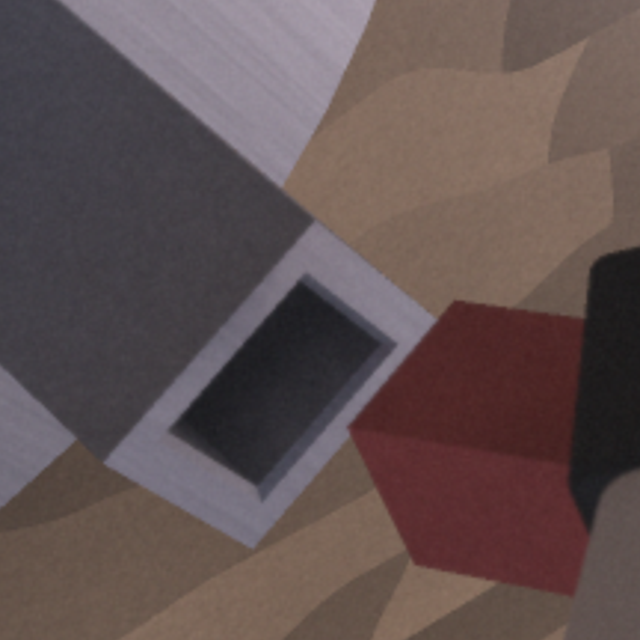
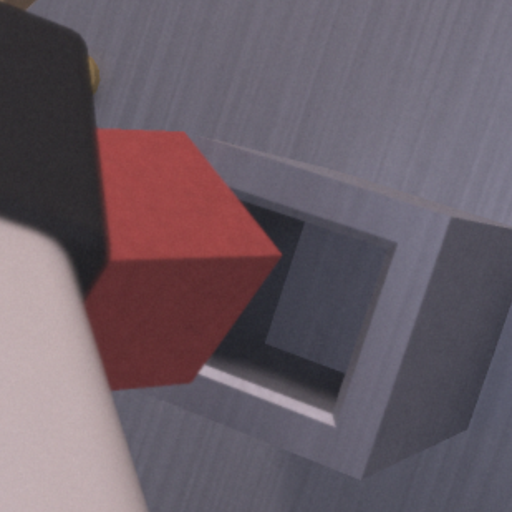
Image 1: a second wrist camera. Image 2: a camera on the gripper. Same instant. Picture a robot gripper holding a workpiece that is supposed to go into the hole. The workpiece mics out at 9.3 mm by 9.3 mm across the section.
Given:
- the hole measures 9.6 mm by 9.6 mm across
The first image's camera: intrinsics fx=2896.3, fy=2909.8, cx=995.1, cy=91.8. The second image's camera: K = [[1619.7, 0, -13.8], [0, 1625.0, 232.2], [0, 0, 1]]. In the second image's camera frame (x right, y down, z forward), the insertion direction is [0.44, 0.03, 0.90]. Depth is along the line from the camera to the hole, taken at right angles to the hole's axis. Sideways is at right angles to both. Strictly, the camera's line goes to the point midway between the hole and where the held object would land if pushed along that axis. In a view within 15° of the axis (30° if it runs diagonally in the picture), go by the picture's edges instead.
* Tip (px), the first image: (429, 431)
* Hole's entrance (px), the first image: (282, 390)
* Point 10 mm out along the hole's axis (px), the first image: (411, 506)
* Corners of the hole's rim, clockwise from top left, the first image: (303, 283), (387, 348), (263, 492), (170, 435)
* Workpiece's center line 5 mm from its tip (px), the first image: (508, 444)
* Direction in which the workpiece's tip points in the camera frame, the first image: [-0.87, -0.08, 0.48]
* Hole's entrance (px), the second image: (276, 303)
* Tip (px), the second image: (192, 257)
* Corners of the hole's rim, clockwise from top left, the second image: (224, 195), (385, 248), (329, 414), (173, 354)
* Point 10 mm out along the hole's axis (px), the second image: (221, 305)
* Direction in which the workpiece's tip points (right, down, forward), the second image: [0.79, -0.01, 0.61]
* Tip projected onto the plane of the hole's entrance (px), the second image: (233, 259)
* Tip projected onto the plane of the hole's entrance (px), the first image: (338, 352)

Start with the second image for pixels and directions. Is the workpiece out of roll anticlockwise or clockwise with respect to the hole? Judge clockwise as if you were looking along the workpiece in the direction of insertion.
Clockwise

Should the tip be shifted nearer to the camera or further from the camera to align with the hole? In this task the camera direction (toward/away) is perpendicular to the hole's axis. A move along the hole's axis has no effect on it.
Nearer

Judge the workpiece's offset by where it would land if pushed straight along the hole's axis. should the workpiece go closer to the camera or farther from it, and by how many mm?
closer to the camera, 2 mm

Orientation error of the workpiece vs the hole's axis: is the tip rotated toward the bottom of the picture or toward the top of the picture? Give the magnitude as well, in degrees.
2° up

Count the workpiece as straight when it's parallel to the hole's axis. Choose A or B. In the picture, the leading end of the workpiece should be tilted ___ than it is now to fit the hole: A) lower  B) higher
A

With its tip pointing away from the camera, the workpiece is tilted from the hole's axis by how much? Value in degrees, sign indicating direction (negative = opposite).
-26

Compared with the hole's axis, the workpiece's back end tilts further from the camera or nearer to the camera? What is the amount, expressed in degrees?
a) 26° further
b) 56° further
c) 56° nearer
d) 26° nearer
a
